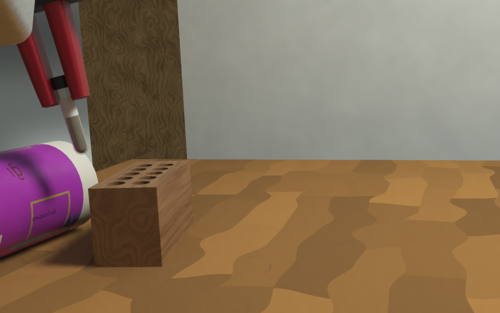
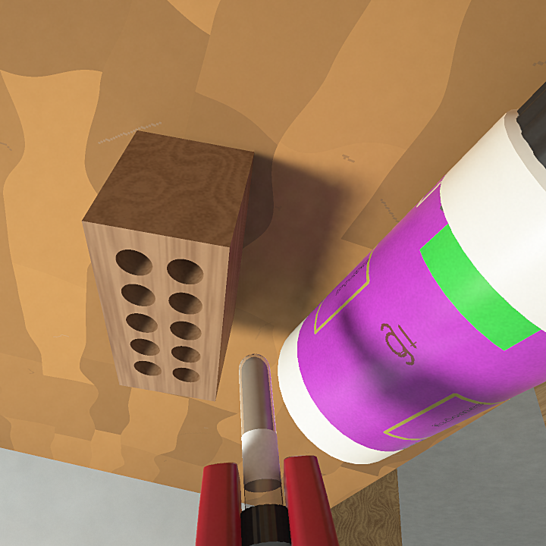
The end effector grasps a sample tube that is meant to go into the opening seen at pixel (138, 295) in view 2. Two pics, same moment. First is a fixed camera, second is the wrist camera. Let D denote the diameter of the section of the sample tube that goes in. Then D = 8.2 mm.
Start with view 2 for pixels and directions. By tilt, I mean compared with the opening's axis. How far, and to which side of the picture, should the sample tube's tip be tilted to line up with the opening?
11° to the right
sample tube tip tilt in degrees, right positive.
-11
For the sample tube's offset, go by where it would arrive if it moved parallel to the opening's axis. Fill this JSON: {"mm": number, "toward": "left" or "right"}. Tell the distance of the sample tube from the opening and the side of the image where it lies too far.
{"mm": 36, "toward": "right"}
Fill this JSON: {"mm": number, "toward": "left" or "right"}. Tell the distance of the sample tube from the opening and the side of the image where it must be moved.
{"mm": 36, "toward": "left"}
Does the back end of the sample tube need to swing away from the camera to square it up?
Yes
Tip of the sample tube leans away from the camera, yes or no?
Yes
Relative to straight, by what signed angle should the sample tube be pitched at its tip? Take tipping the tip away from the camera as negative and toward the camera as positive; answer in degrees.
+4°
